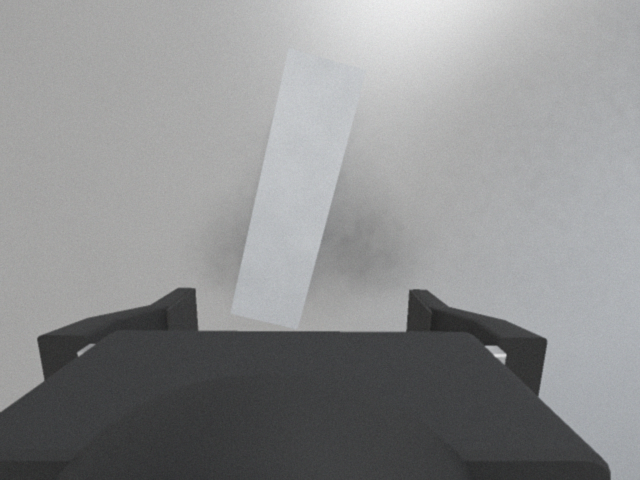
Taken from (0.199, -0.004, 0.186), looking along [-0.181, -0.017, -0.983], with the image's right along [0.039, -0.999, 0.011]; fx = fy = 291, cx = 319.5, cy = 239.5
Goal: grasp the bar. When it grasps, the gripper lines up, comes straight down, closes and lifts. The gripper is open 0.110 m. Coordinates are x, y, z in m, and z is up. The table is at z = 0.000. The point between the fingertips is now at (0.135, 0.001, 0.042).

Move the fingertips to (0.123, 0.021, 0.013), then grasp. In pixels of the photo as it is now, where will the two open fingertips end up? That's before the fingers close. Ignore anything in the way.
(184, 306) and (359, 307)

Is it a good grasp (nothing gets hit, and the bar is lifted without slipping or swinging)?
Yes
